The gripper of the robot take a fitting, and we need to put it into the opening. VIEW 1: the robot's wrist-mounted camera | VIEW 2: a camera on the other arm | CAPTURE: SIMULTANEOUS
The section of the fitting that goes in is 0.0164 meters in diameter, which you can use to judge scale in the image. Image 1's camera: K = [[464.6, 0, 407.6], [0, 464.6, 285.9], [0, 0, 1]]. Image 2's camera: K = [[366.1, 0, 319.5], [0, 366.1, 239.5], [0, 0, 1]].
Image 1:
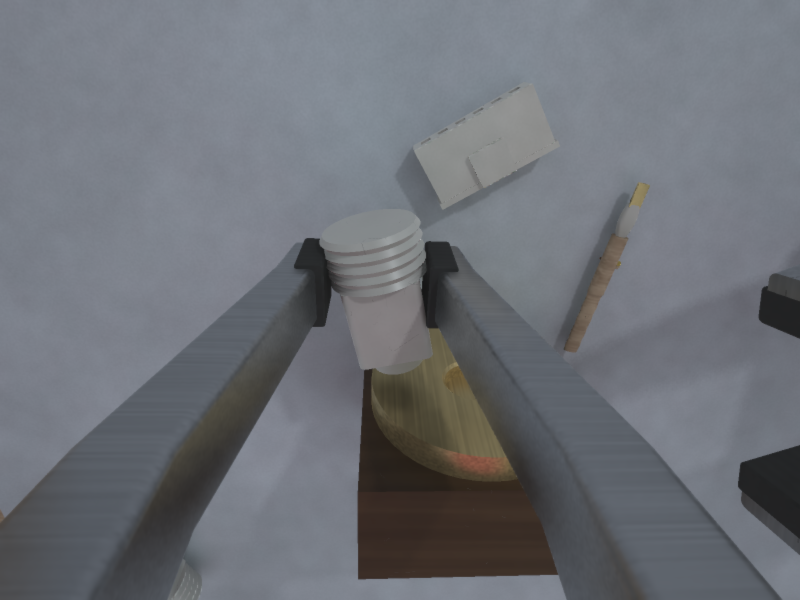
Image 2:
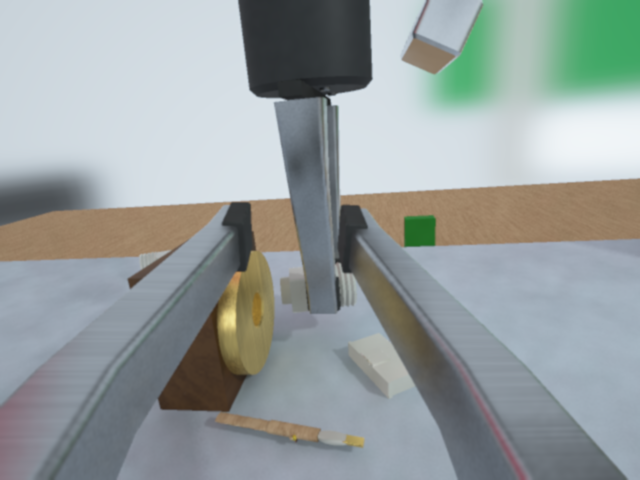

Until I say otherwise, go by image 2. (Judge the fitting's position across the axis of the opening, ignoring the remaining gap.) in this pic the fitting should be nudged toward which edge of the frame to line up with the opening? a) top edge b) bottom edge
b

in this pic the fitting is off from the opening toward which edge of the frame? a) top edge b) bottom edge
a

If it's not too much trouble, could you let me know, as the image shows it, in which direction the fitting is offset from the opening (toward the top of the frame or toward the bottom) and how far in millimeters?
Toward the top of the frame, 10.0 mm

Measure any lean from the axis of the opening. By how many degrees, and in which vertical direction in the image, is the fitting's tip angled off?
5° down

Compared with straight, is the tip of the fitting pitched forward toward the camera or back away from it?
The tip is pitched forward toward the camera.

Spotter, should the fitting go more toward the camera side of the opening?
Yes
